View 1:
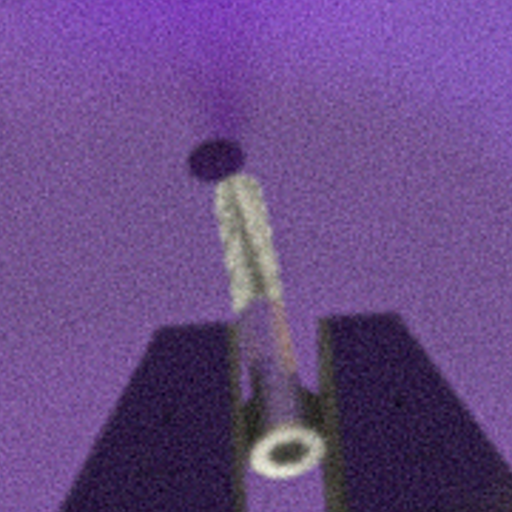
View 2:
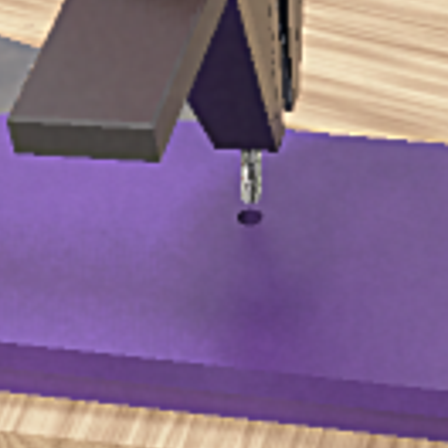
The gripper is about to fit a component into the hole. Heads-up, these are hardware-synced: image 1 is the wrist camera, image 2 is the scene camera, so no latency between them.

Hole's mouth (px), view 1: (216, 160)
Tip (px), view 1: (237, 190)
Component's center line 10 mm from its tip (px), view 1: (261, 316)
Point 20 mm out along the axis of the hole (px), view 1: (256, 414)
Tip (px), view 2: (250, 197)
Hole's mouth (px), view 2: (249, 217)
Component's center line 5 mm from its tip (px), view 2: (250, 170)
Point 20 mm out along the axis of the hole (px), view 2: (245, 107)
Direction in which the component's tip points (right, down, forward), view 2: [0.01, 0.74, 0.68]
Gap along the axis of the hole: 3 mm
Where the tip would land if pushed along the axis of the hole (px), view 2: (251, 213)
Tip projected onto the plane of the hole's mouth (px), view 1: (231, 158)

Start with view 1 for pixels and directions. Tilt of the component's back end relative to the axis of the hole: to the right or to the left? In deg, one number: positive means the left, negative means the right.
-0.9

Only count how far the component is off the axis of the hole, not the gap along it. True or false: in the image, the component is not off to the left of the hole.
True

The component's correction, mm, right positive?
-1 mm
